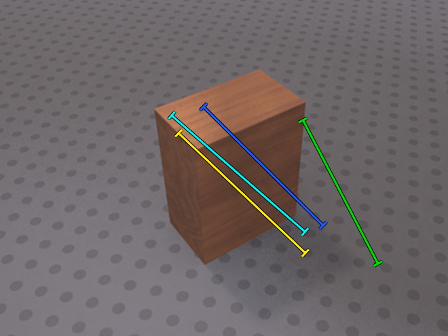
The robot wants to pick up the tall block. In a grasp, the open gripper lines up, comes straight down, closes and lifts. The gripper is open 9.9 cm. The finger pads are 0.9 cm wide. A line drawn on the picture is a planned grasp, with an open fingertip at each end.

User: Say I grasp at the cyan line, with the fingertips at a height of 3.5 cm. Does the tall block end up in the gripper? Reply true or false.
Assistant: true
